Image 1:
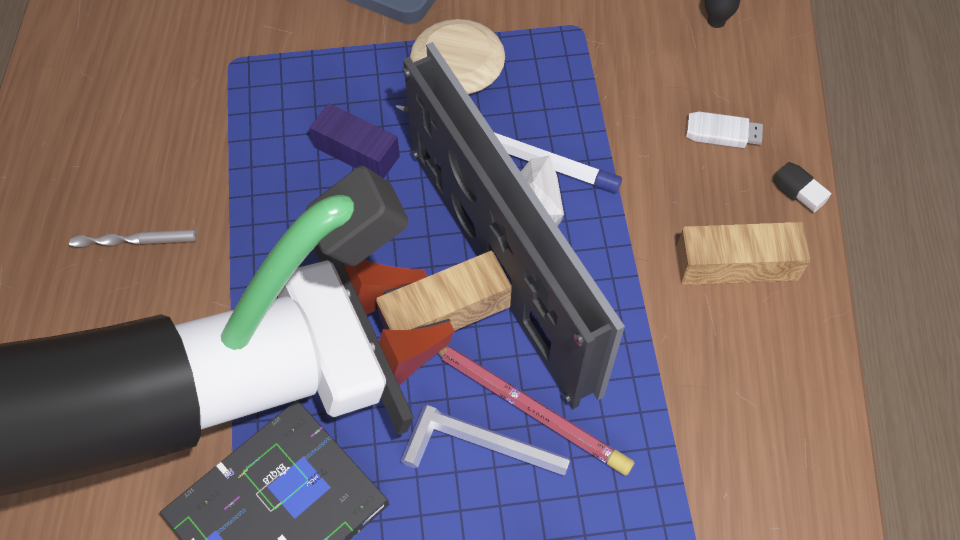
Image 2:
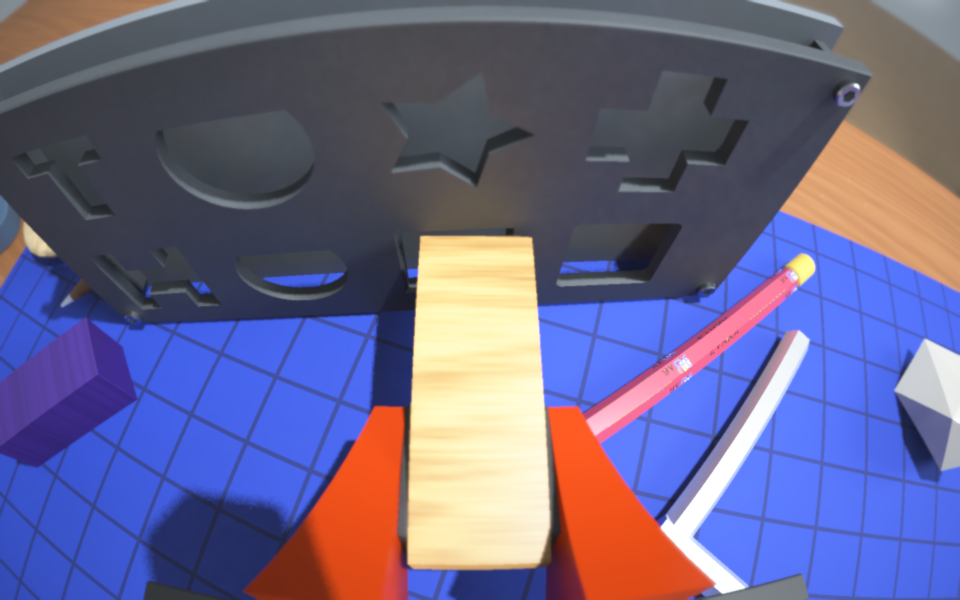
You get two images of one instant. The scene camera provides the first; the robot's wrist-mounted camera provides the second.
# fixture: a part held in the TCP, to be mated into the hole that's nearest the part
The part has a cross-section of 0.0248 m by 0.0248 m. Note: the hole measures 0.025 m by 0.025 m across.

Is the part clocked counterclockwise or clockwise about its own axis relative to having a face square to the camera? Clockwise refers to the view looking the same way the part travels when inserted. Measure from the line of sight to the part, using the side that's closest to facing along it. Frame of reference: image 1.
counterclockwise
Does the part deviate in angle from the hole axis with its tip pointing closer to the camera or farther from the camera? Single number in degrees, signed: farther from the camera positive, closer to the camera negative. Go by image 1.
-1.4
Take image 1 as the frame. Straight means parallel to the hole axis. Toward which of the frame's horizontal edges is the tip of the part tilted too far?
Toward the bottom edge
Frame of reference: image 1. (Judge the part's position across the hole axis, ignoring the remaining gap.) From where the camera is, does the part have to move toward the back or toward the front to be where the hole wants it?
back
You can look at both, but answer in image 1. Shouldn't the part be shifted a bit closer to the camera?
No
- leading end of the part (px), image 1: (501, 278)
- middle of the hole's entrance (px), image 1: (499, 271)
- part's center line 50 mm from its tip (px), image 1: (419, 313)
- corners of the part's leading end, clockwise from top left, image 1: (493, 252), (511, 285), (510, 304), (492, 271)
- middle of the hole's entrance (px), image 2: (454, 263)
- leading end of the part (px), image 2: (474, 263)
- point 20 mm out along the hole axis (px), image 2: (459, 337)
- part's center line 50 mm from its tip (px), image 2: (476, 472)
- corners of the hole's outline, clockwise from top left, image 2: (398, 235), (509, 230), (501, 286), (408, 290)
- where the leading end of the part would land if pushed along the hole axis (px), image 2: (474, 260)
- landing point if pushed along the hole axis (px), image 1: (503, 277)
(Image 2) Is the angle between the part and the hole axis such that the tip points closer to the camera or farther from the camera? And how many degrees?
farther, 0.2°
